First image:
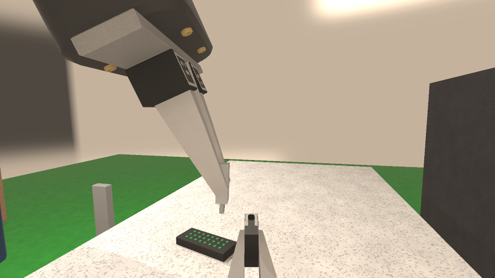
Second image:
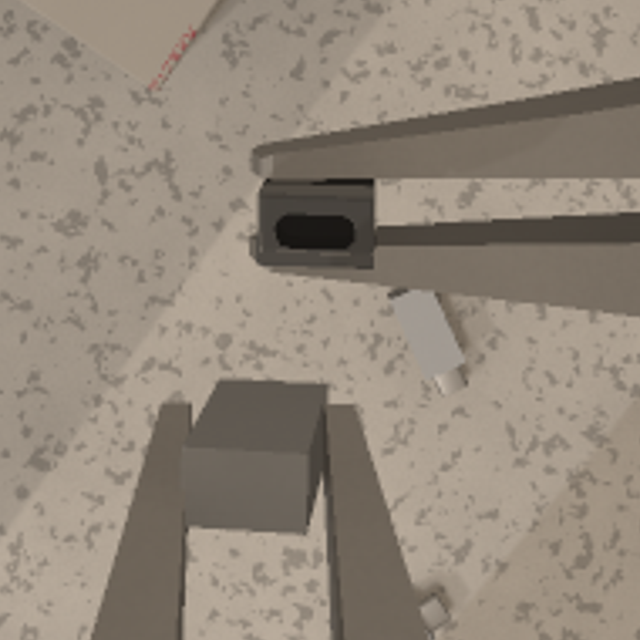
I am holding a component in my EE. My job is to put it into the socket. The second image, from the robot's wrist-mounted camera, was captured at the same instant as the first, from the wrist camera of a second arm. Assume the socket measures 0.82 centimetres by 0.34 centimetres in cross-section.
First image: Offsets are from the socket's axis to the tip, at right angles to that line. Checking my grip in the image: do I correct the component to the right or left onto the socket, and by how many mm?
Right, 15.7 mm

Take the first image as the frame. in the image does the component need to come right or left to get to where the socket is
right

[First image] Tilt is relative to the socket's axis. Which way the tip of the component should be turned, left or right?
It should be turned to the right.

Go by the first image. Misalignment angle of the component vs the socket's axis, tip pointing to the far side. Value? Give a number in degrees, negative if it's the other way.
-2

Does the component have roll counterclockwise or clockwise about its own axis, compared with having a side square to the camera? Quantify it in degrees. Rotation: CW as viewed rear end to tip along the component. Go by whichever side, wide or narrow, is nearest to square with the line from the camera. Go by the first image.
Hard to tell from this view: somewhere between 32° clockwise and 4° counterclockwise. A closer look or another angle would help.

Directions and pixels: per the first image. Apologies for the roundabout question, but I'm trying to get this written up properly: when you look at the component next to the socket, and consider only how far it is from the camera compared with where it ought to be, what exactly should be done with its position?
Move it closer to the camera

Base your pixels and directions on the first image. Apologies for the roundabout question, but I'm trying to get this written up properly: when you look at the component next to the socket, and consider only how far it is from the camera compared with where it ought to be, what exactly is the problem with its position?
It's too far from the camera
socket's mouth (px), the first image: (251, 217)
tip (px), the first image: (222, 211)
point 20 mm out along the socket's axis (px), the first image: (251, 179)
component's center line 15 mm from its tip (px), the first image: (222, 184)
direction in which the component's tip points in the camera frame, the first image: [-0.03, 1.00, 0.00]
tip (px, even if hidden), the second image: (280, 397)
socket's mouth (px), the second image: (315, 232)
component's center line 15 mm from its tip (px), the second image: (261, 445)
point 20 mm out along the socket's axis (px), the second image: (304, 279)
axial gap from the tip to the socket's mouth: 1.6 mm
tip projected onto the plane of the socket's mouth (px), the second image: (281, 392)
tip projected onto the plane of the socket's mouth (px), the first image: (222, 214)
